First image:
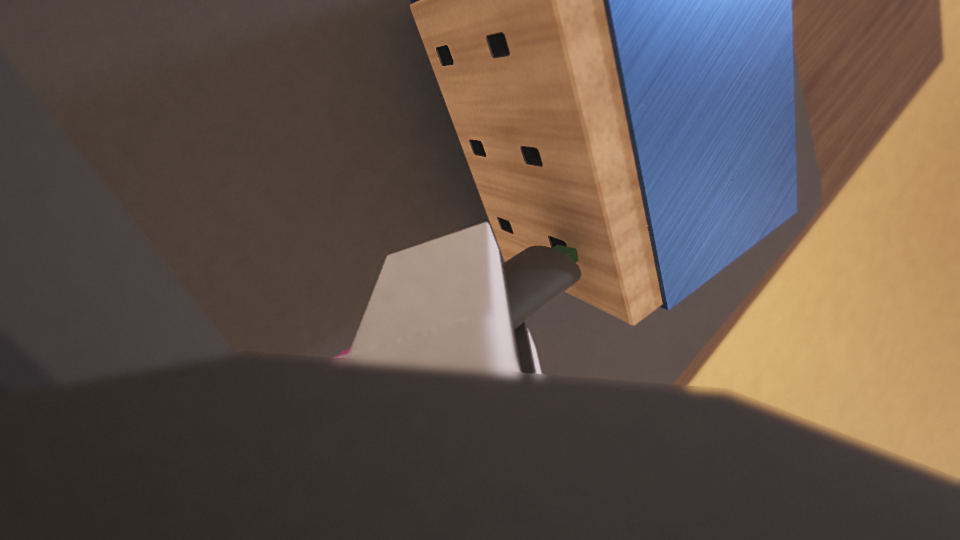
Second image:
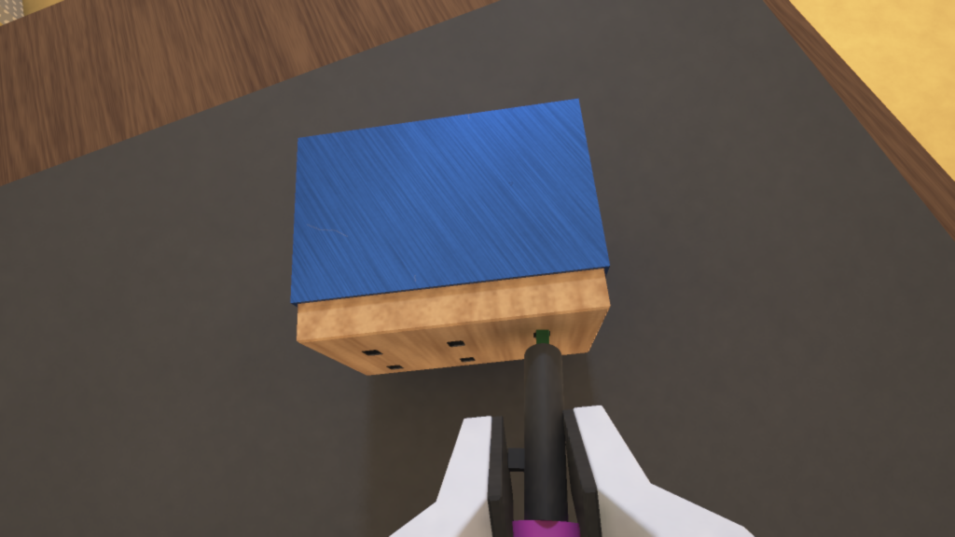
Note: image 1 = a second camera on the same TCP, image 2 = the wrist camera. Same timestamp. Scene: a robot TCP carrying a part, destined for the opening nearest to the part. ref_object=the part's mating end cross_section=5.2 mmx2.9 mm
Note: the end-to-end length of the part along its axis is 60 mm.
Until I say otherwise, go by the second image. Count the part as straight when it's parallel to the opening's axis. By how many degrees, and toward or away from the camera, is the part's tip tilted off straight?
12 degrees, away from the camera.
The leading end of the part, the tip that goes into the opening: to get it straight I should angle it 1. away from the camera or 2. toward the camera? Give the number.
2
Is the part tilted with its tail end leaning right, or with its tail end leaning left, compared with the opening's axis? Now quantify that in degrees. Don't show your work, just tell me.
Left, 6°
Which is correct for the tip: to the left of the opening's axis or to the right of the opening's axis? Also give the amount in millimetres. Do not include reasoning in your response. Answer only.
0 mm
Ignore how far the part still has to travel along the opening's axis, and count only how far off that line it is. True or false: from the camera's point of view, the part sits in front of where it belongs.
True
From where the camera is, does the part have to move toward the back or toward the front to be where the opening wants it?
back
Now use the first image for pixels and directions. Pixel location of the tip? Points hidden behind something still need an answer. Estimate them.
[567, 252]
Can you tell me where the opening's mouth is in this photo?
[558, 246]
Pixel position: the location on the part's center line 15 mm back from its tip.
[516, 288]
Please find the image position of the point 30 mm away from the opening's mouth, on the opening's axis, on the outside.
[438, 323]
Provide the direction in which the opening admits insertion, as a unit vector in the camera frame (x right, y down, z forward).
[0.81, -0.50, 0.31]
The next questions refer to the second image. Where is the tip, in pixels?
[542, 333]
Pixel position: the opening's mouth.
[541, 334]
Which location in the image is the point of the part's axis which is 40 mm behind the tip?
[546, 532]
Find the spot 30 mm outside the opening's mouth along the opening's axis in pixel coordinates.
[560, 472]
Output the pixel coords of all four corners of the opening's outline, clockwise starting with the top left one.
[534, 332], [549, 331], [548, 336], [534, 338]
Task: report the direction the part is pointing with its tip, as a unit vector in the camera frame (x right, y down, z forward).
[0.05, -0.85, 0.52]
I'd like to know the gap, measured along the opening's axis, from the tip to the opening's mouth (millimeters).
1 mm
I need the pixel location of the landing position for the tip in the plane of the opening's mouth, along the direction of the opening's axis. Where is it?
[542, 330]
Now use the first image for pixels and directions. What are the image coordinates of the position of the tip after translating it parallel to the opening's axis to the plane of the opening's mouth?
[570, 250]
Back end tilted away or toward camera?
toward
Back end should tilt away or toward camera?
away
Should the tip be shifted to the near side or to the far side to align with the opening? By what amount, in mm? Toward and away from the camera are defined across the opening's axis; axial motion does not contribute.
Far side, 3 mm
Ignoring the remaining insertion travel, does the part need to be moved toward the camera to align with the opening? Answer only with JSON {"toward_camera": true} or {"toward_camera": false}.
{"toward_camera": false}
